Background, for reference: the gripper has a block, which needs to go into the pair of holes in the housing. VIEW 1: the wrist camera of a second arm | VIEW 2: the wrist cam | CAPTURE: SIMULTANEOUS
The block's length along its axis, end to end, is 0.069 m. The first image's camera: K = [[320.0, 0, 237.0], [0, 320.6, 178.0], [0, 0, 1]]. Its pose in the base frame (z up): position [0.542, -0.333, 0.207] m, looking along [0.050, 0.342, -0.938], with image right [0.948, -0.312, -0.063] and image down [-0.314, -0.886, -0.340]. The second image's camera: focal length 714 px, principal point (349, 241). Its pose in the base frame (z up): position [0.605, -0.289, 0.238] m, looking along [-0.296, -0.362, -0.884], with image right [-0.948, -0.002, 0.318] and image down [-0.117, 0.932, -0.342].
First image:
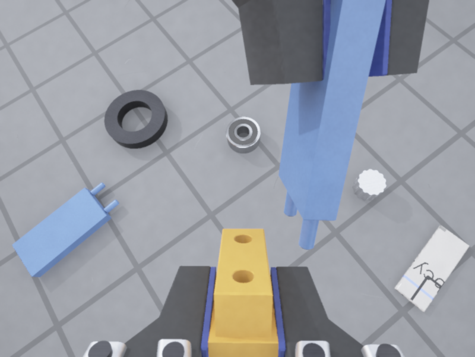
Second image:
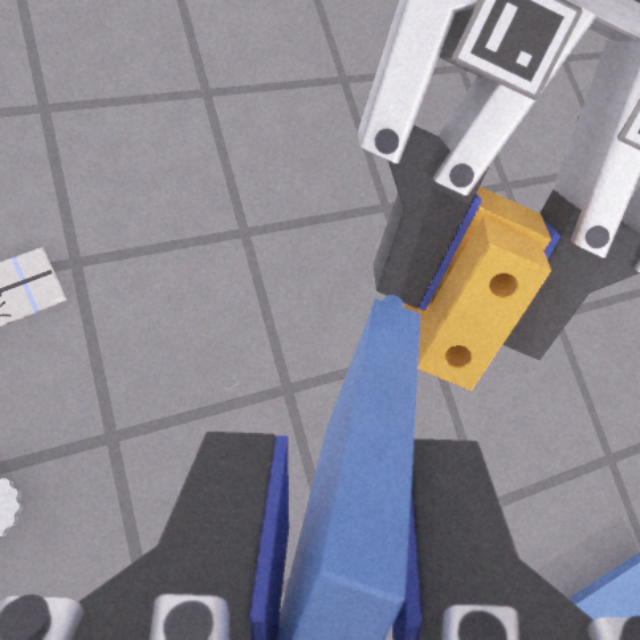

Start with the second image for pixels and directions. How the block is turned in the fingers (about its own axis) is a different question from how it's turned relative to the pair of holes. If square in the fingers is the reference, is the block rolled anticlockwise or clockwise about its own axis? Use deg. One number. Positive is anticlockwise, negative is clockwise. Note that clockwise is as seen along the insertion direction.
-16
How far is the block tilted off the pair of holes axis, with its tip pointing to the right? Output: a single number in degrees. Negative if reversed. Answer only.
2
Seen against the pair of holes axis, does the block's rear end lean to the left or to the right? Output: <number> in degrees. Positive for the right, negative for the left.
-2
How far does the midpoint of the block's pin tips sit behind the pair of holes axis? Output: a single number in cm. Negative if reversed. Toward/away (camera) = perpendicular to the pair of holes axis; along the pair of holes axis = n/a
0.25
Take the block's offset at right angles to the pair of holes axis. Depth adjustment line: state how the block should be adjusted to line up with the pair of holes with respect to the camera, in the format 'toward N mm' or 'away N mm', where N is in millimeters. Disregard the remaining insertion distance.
toward 2.5 mm
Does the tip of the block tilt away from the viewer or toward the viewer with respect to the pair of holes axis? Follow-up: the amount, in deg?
Away, 6°
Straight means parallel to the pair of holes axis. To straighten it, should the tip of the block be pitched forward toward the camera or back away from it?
The tip should be pitched forward toward the camera.
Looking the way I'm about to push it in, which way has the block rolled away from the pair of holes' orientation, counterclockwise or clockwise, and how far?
Counterclockwise, 7°.
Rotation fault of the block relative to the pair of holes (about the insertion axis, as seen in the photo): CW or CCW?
CCW
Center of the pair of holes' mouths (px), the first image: (243, 255)
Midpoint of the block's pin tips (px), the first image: (297, 229)
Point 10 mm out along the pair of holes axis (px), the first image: (243, 219)
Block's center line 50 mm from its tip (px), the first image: (330, 40)
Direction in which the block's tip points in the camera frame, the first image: [-0.08, 0.92, 0.38]
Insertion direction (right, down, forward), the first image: [0.00, 0.95, 0.32]
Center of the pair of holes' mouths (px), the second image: (480, 322)
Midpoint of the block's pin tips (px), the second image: (377, 342)
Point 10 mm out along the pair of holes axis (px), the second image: (485, 353)
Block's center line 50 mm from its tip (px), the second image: (343, 538)
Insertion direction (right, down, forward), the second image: [0.07, -0.44, 0.90]
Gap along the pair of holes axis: 0.14 cm
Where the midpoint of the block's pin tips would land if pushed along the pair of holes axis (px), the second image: (377, 338)
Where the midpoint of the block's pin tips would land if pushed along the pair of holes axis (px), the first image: (296, 233)
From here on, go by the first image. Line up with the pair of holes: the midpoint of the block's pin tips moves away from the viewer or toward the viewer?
Toward
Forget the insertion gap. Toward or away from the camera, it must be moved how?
Toward the camera
